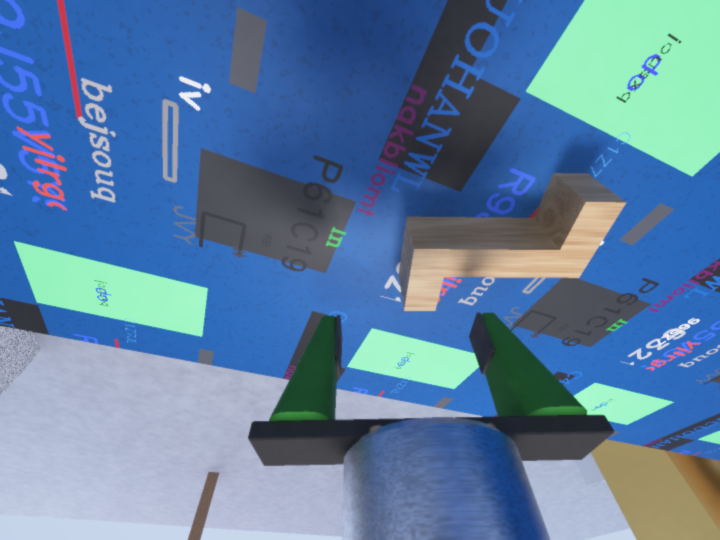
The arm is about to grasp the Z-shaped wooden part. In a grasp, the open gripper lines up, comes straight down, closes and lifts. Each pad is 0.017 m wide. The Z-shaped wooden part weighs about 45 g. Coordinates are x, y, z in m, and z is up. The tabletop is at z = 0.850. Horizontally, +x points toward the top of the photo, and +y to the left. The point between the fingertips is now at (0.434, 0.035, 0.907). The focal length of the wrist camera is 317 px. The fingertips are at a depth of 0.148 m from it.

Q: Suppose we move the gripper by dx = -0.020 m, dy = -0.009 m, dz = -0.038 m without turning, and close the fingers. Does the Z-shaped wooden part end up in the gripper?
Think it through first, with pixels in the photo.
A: Open fingertips: (360, 298) and (461, 296)
Their height above the table: 0.018 m
Way in: clear.
The fingers overlap it by 0.012 m from their tips.
Width at the pads: 0.017 m
Once gripped, the pads press on it head-on.
Weight: about 45 g
Center of mass: (490, 246), 0.048 m horizontally from the middle of where it's gripped
The pads can hold that.
Answer: Yes.
